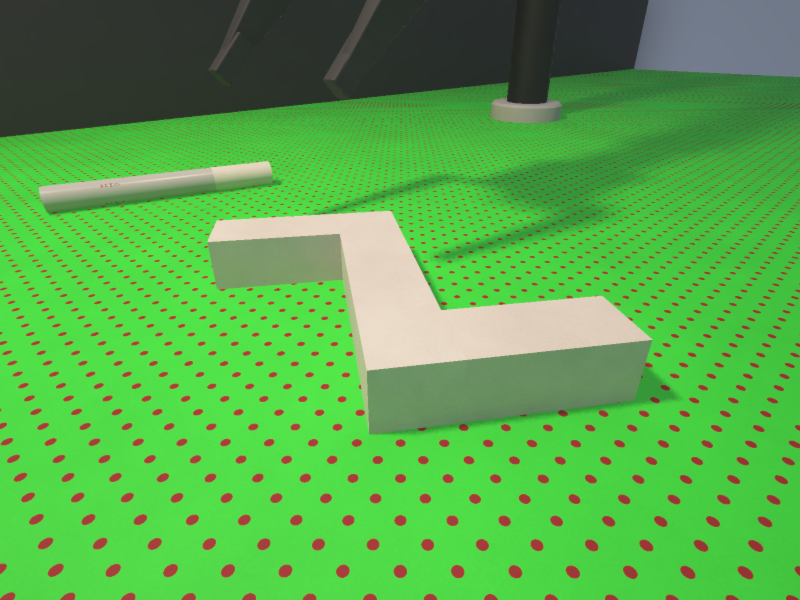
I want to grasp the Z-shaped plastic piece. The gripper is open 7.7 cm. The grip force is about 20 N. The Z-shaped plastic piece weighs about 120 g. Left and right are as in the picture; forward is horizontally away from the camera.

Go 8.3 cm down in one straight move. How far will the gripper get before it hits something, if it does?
About 5.3 cm
